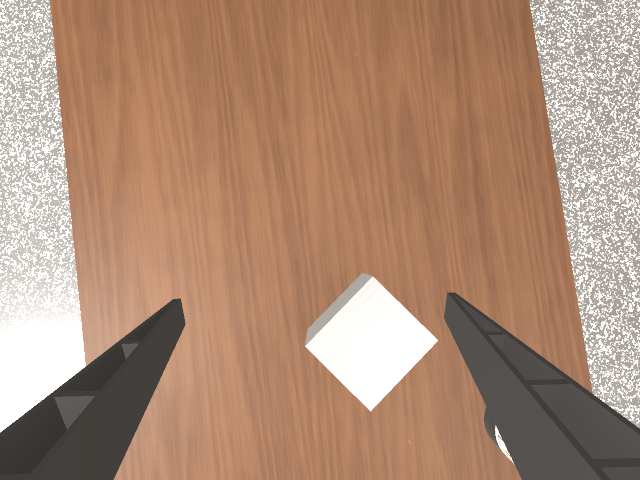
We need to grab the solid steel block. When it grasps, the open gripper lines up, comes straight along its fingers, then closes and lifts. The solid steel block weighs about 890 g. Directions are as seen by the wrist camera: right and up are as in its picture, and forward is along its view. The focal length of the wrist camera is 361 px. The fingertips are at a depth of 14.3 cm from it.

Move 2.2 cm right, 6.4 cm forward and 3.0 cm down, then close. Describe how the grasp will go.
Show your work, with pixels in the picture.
Open fingertips: [263, 341] and [444, 336]
Their height above the table: 3.0 cm
Way in: clear.
The fingers overlap it by 2.0 cm from their tips.
Width at the pads: 7.0 cm
Once gripped, the pads press on it head-on.
Weight: about 890 g
Center of mass: [366, 334]
The pads can hold that.
Answer: It's held firmly, and lifts cleanly.
